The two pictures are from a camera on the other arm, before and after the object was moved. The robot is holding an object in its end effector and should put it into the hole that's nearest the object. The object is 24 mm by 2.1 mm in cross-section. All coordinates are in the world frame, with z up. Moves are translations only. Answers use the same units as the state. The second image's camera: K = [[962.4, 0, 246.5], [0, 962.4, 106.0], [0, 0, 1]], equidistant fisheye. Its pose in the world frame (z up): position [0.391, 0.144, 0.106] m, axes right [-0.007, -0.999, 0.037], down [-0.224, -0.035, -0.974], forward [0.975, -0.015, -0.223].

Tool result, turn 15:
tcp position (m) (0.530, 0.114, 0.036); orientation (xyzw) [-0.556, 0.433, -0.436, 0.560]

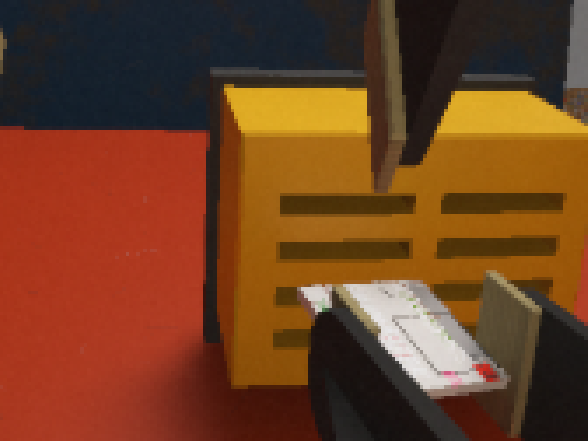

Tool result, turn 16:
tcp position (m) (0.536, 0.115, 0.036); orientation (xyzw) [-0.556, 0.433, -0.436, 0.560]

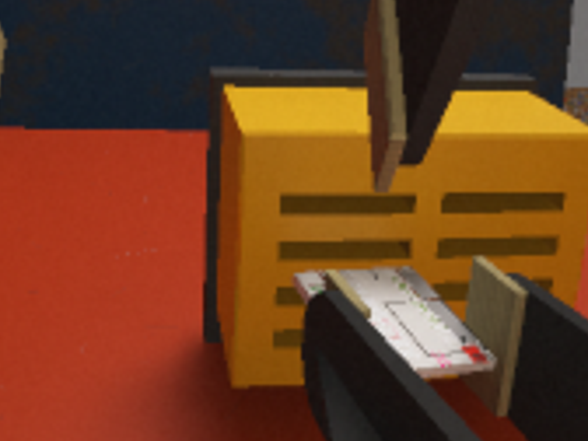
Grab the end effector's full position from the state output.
(0.536, 0.115, 0.036)
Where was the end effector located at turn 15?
(0.530, 0.114, 0.036)
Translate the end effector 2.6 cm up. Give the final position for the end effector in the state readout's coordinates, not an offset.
(0.536, 0.115, 0.062)
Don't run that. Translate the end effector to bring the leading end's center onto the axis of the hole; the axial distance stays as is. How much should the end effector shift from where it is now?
(0.000, 0.000, 0.002)
